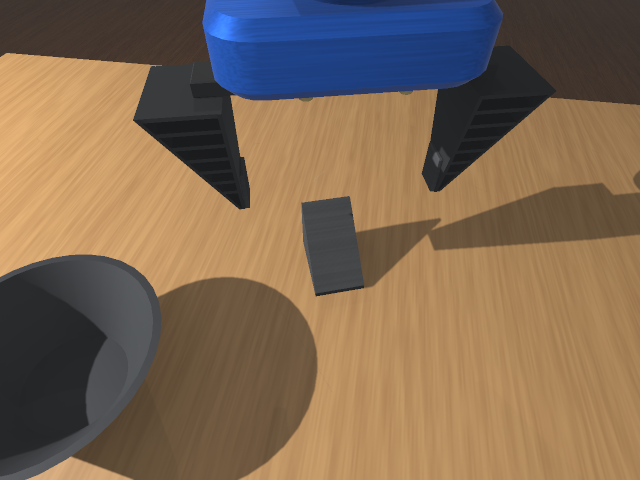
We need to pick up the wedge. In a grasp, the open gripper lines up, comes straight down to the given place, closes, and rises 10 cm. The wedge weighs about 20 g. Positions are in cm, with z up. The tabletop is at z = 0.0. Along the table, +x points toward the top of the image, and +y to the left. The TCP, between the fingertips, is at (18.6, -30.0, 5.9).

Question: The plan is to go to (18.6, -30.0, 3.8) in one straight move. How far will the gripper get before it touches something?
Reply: All the way
